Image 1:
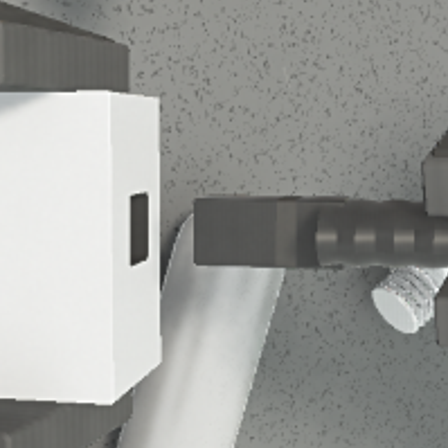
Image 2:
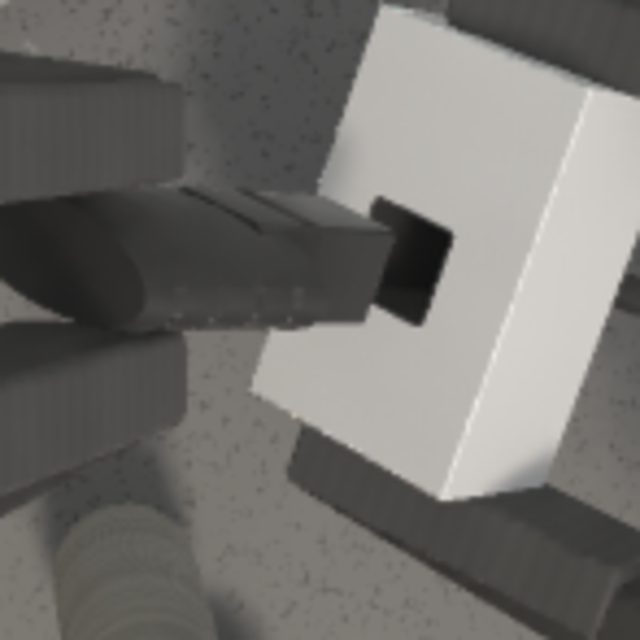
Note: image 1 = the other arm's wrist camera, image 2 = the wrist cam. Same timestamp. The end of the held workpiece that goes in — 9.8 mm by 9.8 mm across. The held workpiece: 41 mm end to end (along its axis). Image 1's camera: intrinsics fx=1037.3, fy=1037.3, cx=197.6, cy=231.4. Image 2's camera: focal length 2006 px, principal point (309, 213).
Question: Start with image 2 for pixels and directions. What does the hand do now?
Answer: It's lined up and straight, so push it straight in.
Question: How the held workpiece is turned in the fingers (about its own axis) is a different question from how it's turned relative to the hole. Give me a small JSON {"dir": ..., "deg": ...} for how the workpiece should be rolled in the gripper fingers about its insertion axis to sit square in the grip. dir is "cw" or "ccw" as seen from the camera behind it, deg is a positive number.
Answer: {"dir": "ccw", "deg": 19.0}
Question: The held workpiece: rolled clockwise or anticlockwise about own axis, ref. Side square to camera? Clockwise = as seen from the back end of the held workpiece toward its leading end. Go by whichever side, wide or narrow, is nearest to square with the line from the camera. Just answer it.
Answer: Clockwise
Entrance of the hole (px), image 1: (139, 228)
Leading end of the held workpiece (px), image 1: (200, 229)
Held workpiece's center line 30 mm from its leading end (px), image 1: (406, 233)
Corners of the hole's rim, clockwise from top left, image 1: (129, 196), (147, 193), (148, 257), (129, 265)
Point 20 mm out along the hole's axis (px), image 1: (270, 230)
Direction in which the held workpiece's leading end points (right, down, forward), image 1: [-0.98, -0.02, 0.21]
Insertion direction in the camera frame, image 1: [-0.98, -0.02, 0.22]
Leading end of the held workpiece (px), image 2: (343, 259)
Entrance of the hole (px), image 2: (398, 261)
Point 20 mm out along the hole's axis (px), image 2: (278, 258)
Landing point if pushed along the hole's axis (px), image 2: (398, 261)
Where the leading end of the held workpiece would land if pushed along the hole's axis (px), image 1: (139, 228)
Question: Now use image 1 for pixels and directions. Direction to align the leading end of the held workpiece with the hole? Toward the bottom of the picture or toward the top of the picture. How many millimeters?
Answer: 0.0 mm
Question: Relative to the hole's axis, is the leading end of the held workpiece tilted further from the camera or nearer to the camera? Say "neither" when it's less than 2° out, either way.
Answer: neither
